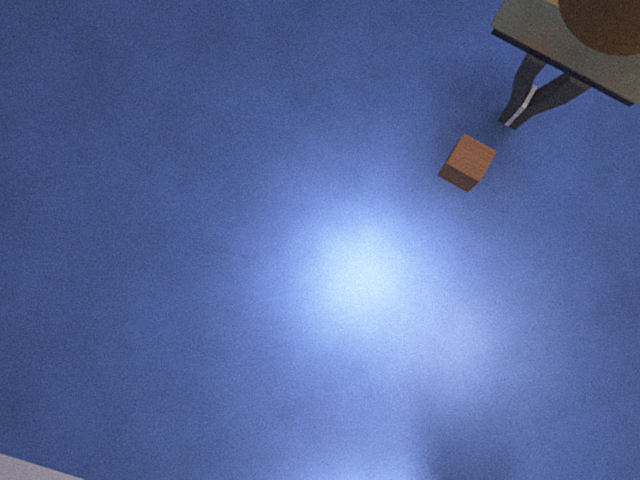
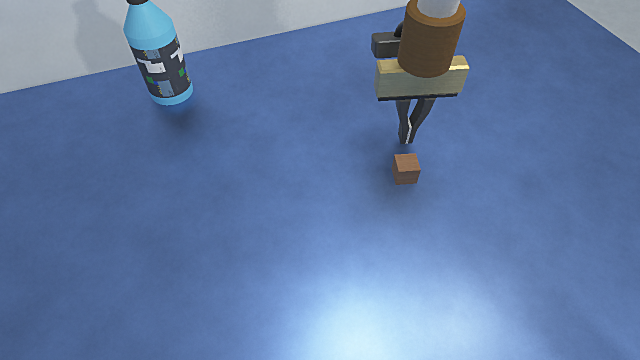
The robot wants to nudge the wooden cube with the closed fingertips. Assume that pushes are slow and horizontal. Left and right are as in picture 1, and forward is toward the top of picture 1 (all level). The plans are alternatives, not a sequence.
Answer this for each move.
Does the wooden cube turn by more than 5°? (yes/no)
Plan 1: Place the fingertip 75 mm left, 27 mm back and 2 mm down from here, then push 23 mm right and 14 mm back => no
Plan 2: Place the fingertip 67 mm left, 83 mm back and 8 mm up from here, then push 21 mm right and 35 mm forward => no
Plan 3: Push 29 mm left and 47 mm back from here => yes
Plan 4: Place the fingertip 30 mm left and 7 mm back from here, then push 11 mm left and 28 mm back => no
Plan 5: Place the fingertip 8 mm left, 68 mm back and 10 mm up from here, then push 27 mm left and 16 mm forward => no
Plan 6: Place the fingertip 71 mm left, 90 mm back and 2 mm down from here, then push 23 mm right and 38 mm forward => no
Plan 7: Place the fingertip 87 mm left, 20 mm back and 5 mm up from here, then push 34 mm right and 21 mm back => no
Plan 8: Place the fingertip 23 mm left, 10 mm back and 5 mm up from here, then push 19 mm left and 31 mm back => no
